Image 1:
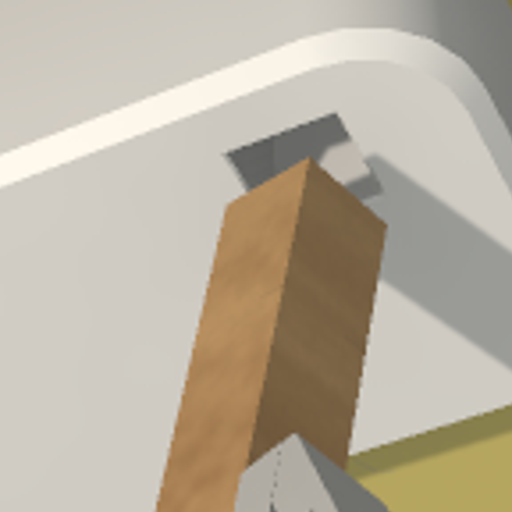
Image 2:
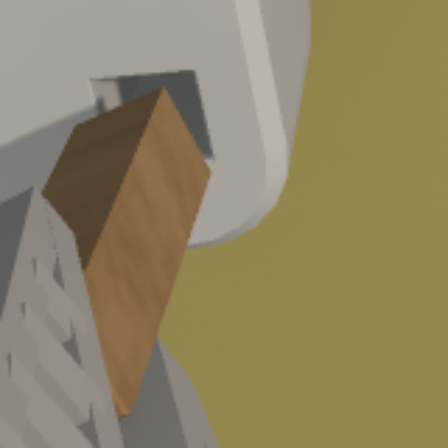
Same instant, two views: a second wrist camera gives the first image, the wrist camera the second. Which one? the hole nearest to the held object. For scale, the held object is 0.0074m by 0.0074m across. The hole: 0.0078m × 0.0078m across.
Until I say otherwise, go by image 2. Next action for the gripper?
Tilt the held object's tail end 3 deg right and 10 deg away from the camera, pivoting on its tip. Twist it 19 deg clockwise, as seen from its tail end. Then guide it straight in.
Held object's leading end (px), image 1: (307, 211)
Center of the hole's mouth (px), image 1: (305, 175)
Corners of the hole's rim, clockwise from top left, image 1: (226, 155), (336, 114), (383, 195), (276, 233)
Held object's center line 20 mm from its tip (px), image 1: (258, 453)
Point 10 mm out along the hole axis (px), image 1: (310, 282)
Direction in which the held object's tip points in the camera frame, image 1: [0.17, -0.78, 0.61]
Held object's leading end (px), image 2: (143, 147)
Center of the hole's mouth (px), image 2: (151, 121)
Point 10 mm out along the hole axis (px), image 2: (129, 198)
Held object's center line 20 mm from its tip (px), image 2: (92, 270)
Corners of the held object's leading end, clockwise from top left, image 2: (75, 124), (164, 84), (212, 171), (123, 208)
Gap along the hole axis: 4 mm
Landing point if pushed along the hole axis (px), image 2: (151, 121)
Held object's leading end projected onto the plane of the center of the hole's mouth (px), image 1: (305, 175)
